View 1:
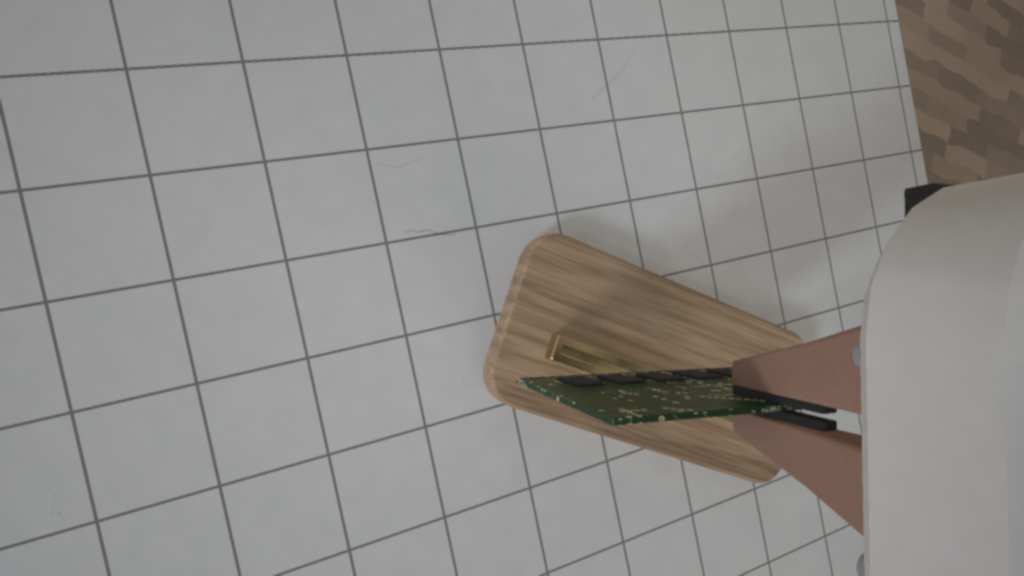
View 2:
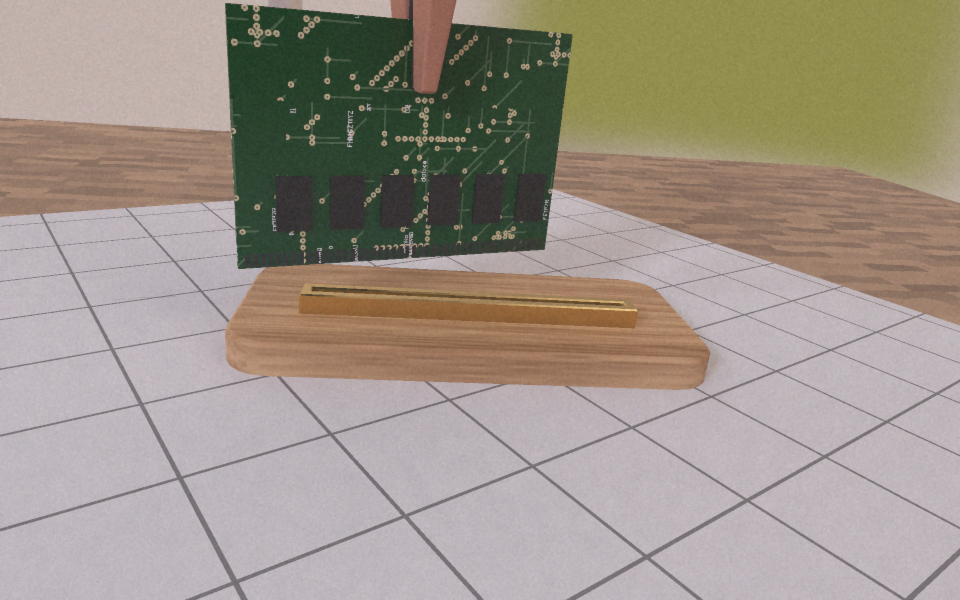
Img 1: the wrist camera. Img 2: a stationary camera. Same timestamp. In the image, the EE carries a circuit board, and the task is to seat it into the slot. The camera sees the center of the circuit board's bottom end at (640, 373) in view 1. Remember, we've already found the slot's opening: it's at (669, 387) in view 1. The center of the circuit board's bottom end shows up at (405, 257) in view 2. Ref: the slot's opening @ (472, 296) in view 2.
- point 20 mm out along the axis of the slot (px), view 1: (703, 395)
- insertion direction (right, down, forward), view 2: [-0.09, 0.93, 0.36]

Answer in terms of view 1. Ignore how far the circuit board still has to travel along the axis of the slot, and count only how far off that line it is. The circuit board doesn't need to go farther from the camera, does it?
Yes, it does.

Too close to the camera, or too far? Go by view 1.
Too close.

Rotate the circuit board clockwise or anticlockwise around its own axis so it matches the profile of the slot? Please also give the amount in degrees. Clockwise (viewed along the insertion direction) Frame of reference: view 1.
clockwise, 20°
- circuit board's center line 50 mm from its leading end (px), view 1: (743, 397)

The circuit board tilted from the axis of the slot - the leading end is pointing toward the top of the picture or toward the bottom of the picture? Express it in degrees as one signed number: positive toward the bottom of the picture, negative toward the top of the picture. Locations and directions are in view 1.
-1

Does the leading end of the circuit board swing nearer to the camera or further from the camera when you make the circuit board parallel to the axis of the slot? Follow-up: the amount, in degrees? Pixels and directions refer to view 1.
0°

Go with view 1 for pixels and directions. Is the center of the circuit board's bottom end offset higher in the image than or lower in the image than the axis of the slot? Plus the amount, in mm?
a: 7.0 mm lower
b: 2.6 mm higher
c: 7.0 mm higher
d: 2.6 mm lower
b

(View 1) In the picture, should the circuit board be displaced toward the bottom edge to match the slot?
Yes
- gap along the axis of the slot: 10.9 mm
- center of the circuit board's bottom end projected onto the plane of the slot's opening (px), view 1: (625, 370)
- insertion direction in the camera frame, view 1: [-0.32, 0.04, 0.95]
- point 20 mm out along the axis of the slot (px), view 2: (478, 232)
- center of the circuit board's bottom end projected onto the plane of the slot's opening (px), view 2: (403, 292)
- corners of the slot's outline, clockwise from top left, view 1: (566, 346), (762, 416), (760, 423), (564, 354)
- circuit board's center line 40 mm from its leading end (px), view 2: (412, 116)

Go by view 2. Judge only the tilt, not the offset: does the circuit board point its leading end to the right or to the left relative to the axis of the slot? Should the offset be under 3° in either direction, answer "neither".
neither

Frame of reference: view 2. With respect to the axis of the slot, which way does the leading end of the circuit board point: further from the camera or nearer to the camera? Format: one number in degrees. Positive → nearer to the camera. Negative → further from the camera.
-1
